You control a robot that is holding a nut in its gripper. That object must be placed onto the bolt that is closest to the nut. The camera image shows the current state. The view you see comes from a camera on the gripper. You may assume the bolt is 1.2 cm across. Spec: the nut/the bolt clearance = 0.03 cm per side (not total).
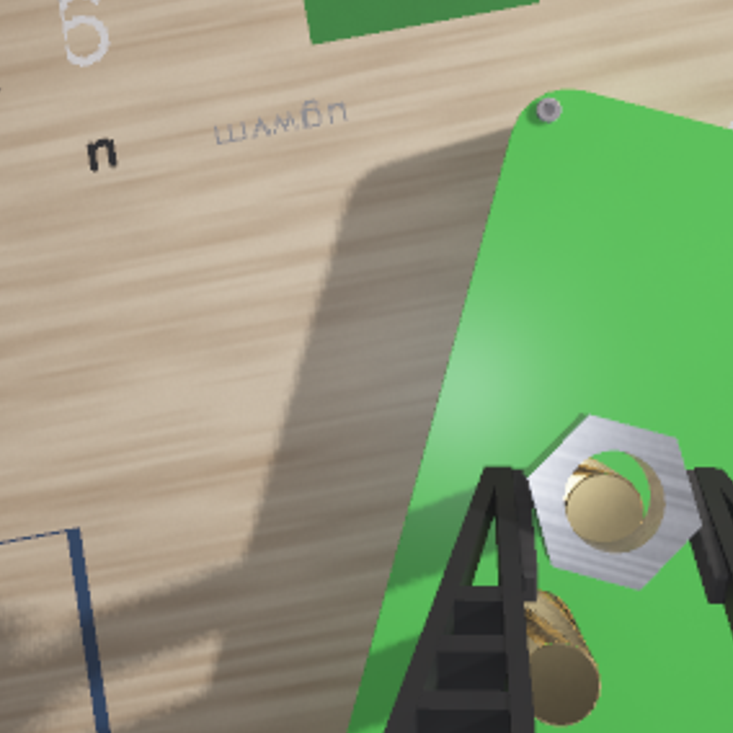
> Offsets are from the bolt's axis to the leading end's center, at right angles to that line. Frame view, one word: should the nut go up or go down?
down

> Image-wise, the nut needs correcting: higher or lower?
Lower

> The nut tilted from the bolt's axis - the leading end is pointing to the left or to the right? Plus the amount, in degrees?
0.2° left

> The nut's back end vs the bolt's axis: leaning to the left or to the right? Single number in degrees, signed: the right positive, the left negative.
0.2

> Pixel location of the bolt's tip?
(604,513)

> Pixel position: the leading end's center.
(602,494)

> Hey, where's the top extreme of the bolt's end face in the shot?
(603,473)

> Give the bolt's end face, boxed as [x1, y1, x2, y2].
[564, 473, 644, 554]

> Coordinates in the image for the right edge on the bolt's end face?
(644,513)

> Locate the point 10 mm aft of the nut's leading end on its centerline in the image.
(614,501)

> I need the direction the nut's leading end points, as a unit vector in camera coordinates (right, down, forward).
[0.02, 0.12, 0.99]

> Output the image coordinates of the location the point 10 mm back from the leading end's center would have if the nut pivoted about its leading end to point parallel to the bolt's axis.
(614,503)

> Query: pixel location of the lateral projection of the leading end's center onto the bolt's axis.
(615,524)

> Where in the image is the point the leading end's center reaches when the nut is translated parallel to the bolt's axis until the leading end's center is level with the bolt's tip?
(592,485)
